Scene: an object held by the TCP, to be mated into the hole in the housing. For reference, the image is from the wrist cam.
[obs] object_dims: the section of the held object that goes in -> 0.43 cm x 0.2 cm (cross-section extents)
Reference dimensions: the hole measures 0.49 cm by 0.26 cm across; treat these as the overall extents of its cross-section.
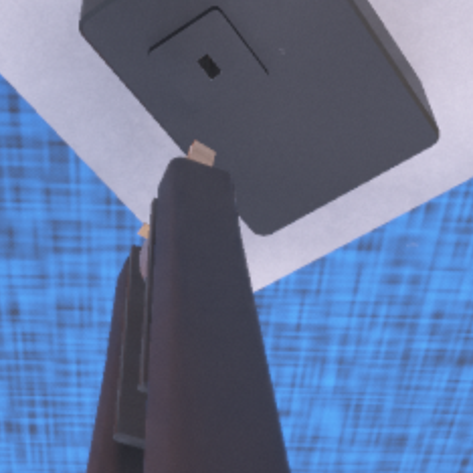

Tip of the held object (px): [202, 149]
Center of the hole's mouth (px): [209, 66]
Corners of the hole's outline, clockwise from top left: [196, 61], [207, 53], [222, 72], [211, 79]
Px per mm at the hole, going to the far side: 4.7
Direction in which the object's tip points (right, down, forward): [0.14, -0.54, 0.83]
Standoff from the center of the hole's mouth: 18 mm
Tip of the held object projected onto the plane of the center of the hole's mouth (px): [199, 97]
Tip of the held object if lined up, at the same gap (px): [212, 118]

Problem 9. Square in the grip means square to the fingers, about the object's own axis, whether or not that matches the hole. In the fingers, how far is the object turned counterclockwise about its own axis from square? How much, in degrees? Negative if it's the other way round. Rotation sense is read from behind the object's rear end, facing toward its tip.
-8

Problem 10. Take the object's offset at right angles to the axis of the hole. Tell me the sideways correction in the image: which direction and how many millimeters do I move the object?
Right, 2 mm

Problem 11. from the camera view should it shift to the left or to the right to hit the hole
to the right

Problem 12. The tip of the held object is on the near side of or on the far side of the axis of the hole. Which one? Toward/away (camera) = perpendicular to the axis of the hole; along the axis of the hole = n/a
Far side

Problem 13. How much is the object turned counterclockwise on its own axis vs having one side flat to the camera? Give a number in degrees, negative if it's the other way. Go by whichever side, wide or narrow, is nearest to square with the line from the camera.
-19

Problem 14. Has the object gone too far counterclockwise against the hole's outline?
Yes
